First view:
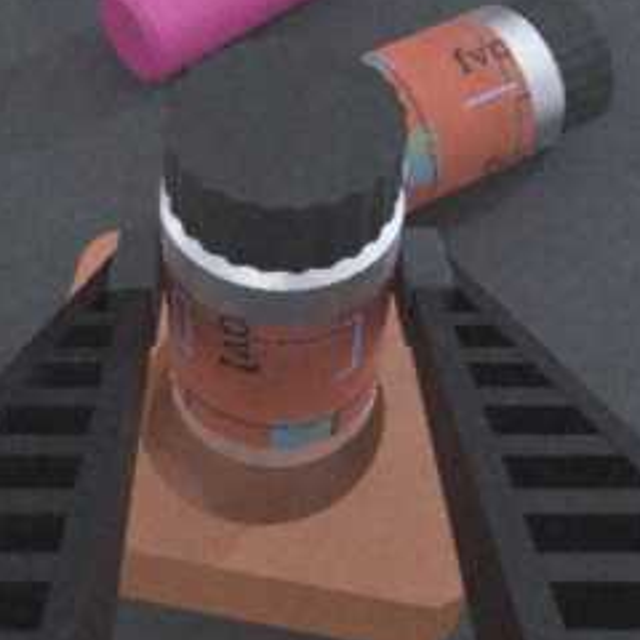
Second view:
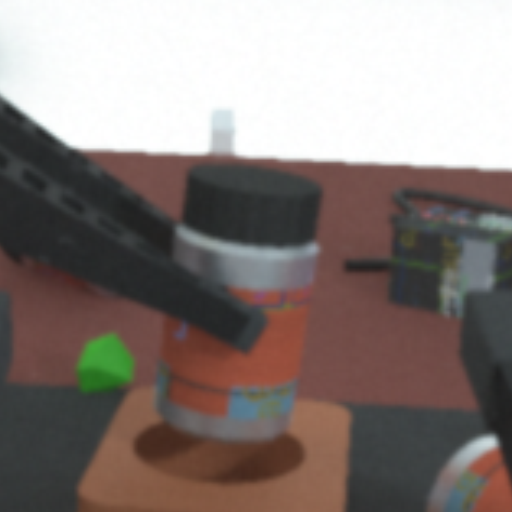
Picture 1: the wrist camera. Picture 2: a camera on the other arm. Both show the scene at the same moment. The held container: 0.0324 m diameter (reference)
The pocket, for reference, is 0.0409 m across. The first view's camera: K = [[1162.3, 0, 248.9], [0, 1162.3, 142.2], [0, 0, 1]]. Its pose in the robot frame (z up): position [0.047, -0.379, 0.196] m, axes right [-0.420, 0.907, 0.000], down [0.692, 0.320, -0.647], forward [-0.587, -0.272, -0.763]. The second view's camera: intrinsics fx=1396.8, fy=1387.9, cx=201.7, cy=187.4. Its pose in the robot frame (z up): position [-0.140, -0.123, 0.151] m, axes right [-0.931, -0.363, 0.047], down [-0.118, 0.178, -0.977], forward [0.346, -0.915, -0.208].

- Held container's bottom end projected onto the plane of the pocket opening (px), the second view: (219, 451)
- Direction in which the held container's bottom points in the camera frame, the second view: [-0.13, 0.97, 0.21]
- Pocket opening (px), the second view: (219, 447)
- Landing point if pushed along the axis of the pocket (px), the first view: (272, 405)
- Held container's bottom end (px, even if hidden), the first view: (273, 381)
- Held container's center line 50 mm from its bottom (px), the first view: (282, 163)

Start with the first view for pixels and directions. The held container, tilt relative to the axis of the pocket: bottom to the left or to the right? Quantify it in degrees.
0°
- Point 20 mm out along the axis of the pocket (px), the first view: (261, 342)
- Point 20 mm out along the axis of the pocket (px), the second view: (223, 368)
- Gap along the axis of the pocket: 8.0 mm
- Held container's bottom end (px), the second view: (220, 419)
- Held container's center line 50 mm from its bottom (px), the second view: (250, 214)

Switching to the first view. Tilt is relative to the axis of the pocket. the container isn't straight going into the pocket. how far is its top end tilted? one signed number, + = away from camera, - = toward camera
+5°

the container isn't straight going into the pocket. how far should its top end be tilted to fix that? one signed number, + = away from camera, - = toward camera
-5°
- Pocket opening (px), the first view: (260, 404)

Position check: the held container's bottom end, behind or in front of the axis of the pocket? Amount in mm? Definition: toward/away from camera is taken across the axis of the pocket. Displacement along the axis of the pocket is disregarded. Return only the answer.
0.0 mm
